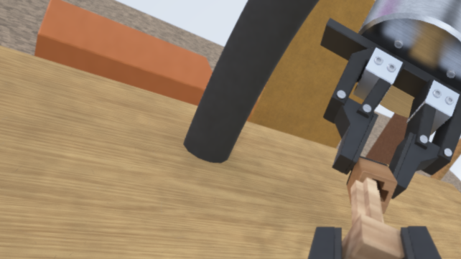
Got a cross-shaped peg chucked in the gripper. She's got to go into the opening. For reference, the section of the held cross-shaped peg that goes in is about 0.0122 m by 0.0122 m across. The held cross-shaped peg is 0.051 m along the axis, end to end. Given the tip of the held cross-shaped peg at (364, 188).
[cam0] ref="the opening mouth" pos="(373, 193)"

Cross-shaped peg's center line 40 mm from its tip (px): (370, 244)
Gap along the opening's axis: 2.3 mm
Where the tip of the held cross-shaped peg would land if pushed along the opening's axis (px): (364, 186)
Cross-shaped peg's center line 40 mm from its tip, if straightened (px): (377, 226)
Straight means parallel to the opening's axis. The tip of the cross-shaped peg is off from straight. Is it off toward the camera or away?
toward
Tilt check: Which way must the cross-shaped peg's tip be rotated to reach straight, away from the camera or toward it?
The tip must be rotated 9° away from the camera.
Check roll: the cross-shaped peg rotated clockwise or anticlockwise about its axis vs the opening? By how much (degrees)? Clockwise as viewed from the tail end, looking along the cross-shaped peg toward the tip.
Clockwise, 8°
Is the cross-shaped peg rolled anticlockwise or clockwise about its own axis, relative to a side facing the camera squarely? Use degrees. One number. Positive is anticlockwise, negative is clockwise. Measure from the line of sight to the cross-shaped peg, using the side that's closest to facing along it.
-34
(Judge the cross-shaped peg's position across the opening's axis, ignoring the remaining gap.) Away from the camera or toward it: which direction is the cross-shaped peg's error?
Toward the camera.
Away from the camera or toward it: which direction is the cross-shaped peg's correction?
Away from the camera.
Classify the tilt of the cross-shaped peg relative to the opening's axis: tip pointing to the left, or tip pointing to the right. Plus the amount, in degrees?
Right, 7°
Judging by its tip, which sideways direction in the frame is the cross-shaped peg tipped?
Right
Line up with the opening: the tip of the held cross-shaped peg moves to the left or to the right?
Right
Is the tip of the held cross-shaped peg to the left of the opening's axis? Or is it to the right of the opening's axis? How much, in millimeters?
Left, 3.2 mm
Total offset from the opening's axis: 5.7 mm
